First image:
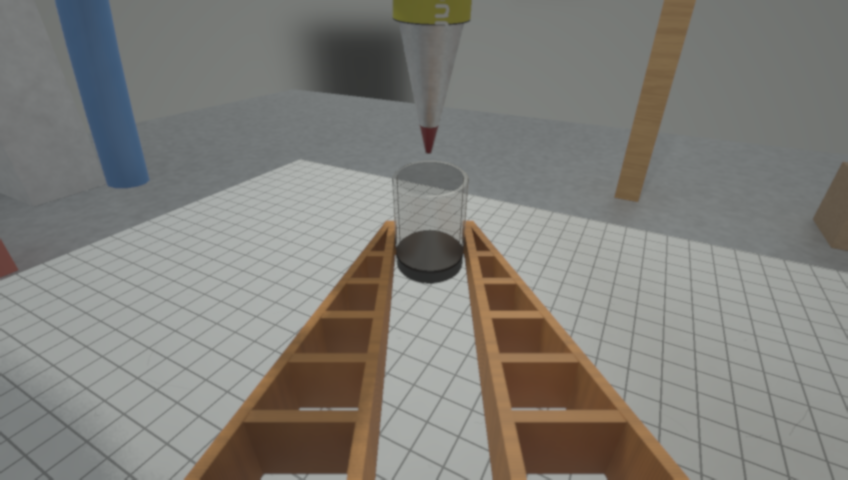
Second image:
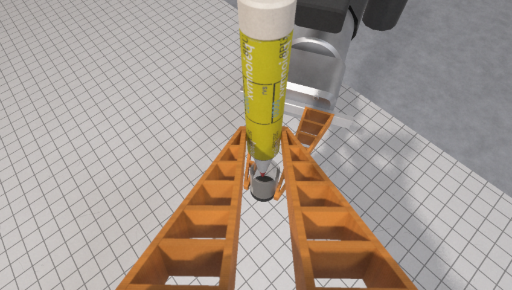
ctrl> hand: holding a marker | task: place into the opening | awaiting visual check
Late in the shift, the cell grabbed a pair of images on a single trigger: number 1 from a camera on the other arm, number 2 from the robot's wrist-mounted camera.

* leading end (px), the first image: (428, 152)
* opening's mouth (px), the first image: (430, 177)
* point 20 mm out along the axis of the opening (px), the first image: (430, 104)
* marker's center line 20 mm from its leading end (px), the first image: (430, 78)
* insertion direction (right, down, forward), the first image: [0.00, 0.79, 0.61]
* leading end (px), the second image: (262, 175)
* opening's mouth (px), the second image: (265, 170)
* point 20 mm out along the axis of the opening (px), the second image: (266, 153)
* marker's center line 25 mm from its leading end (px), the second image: (263, 155)
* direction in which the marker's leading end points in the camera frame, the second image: [0.01, 0.58, 0.82]
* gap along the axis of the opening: 0.4 cm
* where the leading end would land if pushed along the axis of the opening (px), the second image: (262, 178)
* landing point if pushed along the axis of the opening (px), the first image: (428, 165)

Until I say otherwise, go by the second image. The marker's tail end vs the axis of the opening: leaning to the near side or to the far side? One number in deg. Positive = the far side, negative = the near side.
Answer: -1

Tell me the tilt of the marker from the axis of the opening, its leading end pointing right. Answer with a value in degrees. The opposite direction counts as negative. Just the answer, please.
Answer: 1

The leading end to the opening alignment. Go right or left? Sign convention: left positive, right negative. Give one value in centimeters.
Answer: -0.1

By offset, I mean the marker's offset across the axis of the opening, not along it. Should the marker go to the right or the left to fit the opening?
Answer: It should go to the right.

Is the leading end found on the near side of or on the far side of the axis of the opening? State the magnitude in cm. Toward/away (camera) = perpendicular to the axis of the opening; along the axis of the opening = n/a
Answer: 0.7 cm to the near side

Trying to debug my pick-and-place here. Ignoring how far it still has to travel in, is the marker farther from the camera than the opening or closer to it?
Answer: Closer
